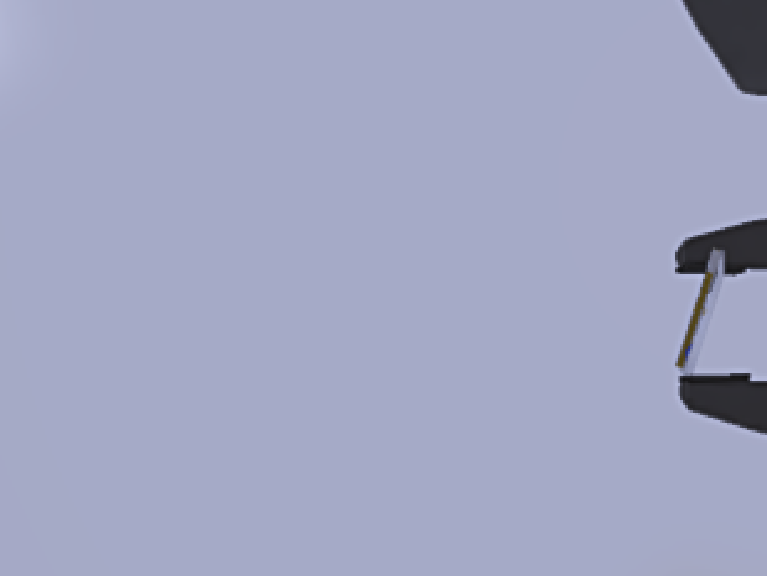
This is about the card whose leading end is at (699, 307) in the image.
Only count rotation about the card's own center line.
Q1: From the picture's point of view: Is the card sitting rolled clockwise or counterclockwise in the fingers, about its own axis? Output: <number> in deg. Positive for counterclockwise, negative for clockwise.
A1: -20

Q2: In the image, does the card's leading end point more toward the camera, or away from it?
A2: Toward

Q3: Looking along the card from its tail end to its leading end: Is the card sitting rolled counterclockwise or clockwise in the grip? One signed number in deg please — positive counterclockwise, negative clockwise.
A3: 20
